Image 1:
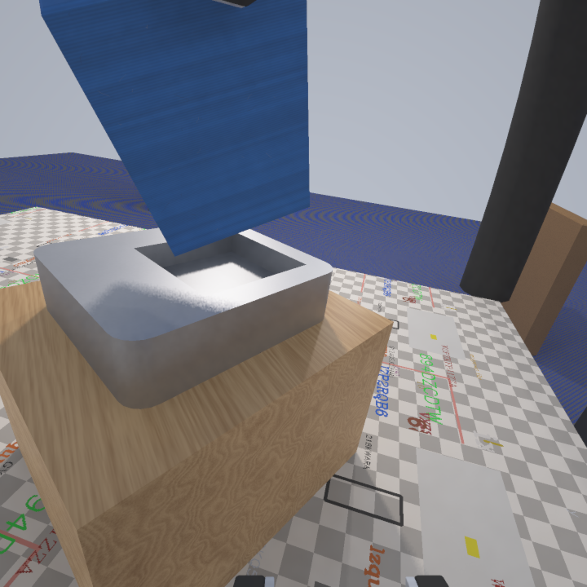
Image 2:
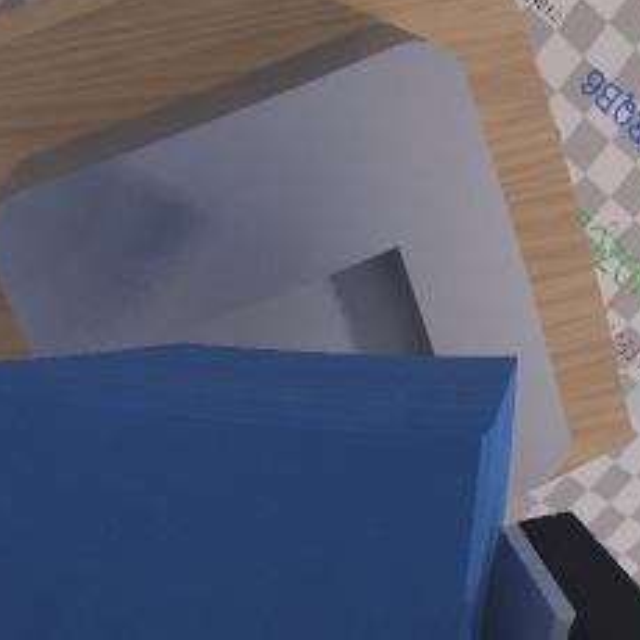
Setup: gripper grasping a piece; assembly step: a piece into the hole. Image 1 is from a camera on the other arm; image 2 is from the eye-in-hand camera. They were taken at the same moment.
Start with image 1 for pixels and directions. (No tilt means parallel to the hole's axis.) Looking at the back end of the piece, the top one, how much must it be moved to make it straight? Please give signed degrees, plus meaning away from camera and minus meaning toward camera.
+29.9°

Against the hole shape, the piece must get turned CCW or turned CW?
CCW

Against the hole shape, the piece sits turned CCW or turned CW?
CW

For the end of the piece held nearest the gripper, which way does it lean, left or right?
left

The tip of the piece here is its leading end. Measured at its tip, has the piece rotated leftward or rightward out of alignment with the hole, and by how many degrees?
Rightward, 13.5°

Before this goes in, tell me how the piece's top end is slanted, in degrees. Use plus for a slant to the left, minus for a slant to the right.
+13.5°
